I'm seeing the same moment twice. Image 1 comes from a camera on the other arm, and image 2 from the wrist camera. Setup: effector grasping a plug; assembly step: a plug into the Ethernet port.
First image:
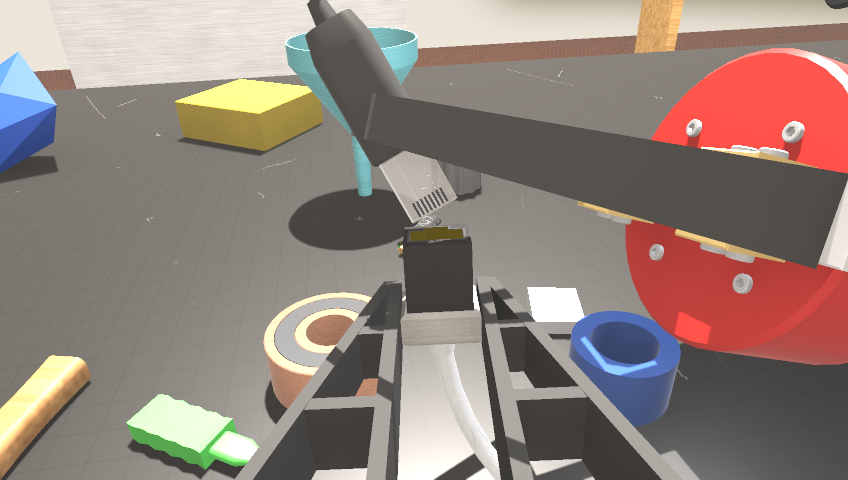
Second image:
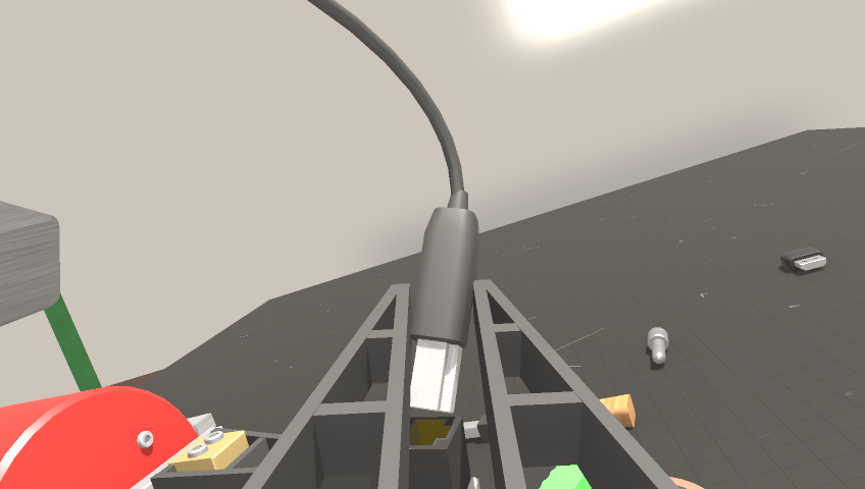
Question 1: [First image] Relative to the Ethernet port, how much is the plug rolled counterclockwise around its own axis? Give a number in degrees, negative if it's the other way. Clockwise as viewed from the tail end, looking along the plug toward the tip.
3
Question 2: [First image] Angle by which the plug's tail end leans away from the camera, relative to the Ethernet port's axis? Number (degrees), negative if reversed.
10
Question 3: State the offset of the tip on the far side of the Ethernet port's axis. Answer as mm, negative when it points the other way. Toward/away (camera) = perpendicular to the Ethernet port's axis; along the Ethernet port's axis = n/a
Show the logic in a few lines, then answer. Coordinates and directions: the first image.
The first image: tip at [434, 209], Ethernet port at [436, 234]
The second image: tip at [427, 409], Ethernet port at [424, 432]
Let g be the gap along the axis, d the offset away from the first image's camera, and s the offset to the right in the first image
s ≈ -0.1 mm
In the first image it looks 5.7 mm out along the axis: 0.95 g + 0.31 d = 5.7
In the second image it looks 1.6 mm across the axis (right is positive): 0.94 d - 0.35 s = 1.6
Solving: g = 5.5 mm, d = 1.7 mm
So: 1.7
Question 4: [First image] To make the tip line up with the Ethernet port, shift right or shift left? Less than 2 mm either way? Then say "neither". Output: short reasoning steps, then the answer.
Tip at [434, 209], Ethernet port at [436, 234]
Gap along the axis ≈ 5.5 mm
Pushed straight in, it lands at [436, 232]
Its miss has a component of 0.5 px left
Scale that way ≈ 4.34 px/mm
Offset = 0.5 / 4.34 = 0.1 mm
So: neither
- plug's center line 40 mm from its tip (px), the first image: [344, 51]
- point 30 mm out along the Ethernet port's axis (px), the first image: [429, 100]
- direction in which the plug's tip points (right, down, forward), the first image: [0.50, 0.86, 0.14]
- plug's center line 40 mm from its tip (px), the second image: [452, 240]
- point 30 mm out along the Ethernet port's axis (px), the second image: [404, 305]
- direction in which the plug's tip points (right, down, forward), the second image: [-0.15, 0.96, -0.23]
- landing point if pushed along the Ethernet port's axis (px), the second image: [431, 431]
